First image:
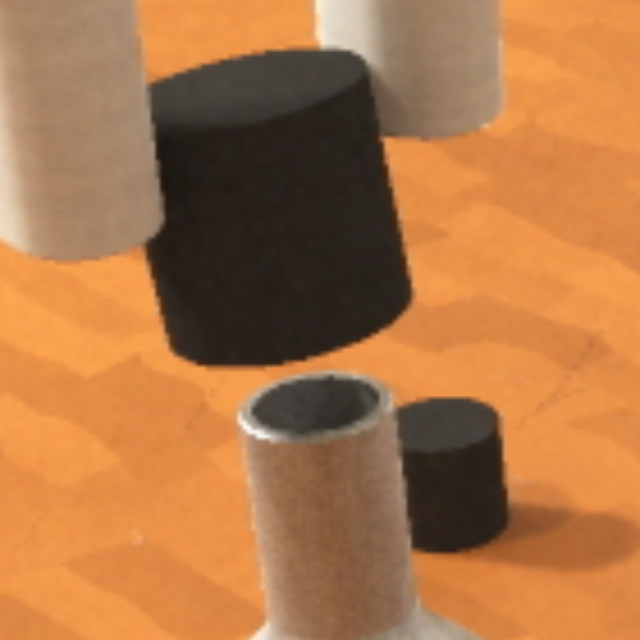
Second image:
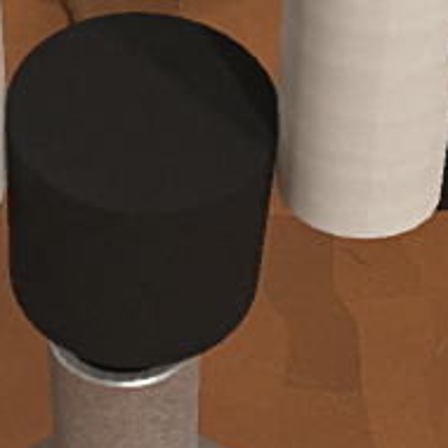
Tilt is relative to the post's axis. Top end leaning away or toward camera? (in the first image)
away

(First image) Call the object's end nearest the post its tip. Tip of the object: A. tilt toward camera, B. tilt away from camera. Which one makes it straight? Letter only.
B

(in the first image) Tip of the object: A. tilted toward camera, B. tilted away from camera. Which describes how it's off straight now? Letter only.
A

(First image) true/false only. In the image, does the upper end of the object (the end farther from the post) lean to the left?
true

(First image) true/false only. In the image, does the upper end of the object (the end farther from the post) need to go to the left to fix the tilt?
false

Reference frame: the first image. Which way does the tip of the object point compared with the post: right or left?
Right

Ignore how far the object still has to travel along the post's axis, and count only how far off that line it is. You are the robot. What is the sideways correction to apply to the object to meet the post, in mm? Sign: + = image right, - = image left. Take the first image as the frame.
+0.9 mm
